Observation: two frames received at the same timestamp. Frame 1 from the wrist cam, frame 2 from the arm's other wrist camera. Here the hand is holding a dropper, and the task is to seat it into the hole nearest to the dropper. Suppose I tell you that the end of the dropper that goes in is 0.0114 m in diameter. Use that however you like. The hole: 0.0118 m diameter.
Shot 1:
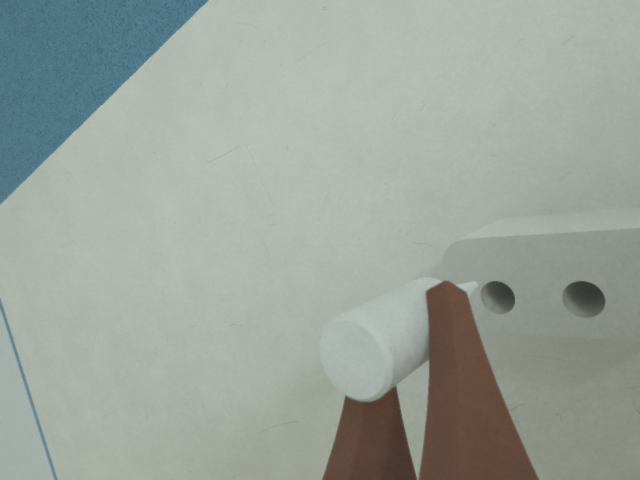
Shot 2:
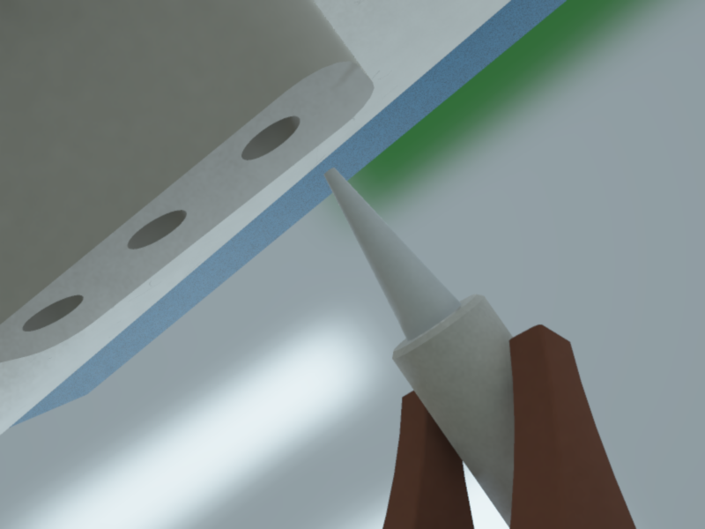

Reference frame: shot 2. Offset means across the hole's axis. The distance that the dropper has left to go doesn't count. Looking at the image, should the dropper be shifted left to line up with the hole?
Yes

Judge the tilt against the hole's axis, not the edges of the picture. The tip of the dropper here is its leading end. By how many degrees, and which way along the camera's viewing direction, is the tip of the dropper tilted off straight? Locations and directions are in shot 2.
3° toward the camera

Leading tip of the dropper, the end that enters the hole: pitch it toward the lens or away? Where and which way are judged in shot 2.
Away

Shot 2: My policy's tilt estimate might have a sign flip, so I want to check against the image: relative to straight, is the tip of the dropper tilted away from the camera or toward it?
The tip is tilted toward the camera.

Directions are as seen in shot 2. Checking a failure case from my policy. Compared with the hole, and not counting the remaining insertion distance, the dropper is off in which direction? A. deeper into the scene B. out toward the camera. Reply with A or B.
A

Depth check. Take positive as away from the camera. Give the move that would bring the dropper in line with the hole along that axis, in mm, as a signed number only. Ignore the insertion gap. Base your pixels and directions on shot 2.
-6.3

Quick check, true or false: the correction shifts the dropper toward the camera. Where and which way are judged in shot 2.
True
